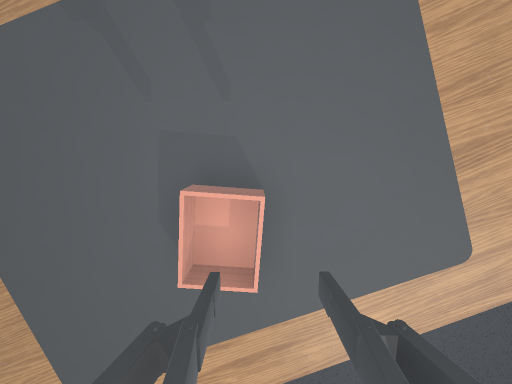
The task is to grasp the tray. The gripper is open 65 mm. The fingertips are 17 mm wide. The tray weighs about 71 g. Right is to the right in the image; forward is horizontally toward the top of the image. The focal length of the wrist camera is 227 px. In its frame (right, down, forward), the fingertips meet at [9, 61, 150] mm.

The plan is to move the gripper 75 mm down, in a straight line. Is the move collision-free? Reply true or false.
true

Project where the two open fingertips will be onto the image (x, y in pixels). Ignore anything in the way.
[231, 241] and [297, 241]

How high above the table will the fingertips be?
36 mm
